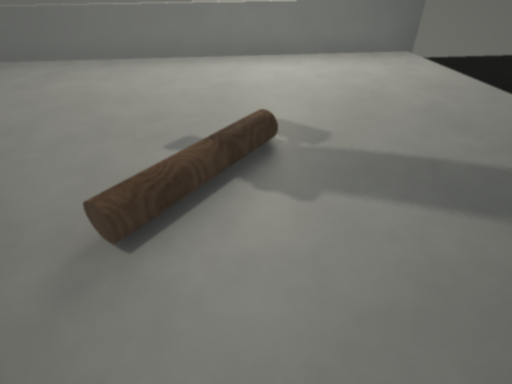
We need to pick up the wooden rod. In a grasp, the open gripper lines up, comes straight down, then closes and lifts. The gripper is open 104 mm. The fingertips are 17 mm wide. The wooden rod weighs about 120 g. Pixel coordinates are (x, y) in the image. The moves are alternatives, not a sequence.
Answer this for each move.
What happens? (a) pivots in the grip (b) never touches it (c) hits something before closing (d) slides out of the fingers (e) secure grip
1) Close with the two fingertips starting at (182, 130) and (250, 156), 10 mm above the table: e
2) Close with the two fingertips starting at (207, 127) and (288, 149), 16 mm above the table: e
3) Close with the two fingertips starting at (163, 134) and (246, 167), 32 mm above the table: d
